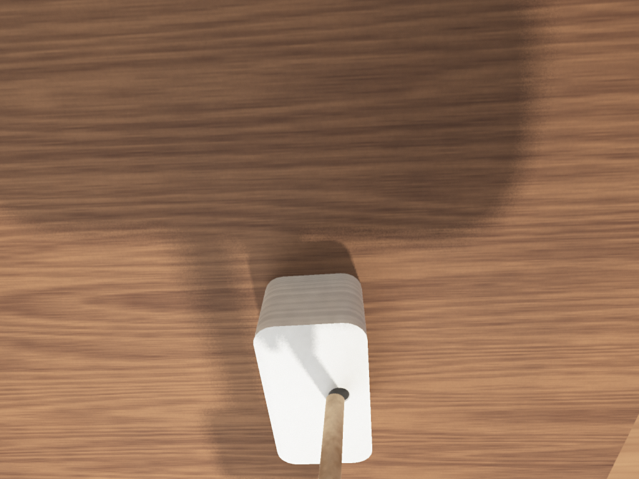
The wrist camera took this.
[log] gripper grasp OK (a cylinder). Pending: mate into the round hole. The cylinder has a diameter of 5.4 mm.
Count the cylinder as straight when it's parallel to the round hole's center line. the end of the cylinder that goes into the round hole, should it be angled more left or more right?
left
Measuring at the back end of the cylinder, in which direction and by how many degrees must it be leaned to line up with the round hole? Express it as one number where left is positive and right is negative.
-4°
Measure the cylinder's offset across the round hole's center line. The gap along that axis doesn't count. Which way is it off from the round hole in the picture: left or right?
Left
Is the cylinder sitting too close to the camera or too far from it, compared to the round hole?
Too far
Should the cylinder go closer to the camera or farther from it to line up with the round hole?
Closer
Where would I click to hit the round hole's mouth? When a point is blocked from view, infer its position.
[339, 395]
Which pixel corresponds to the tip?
[335, 399]
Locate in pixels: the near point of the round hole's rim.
[339, 388]
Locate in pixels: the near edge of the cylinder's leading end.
[335, 392]
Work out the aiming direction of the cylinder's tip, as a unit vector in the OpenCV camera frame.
[0.09, -0.48, 0.87]
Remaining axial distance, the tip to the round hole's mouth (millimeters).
0 mm
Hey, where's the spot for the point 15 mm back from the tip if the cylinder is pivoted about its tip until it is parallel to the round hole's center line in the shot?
[335, 448]
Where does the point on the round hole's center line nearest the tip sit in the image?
[339, 396]
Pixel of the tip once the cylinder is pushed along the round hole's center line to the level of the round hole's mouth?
[335, 398]
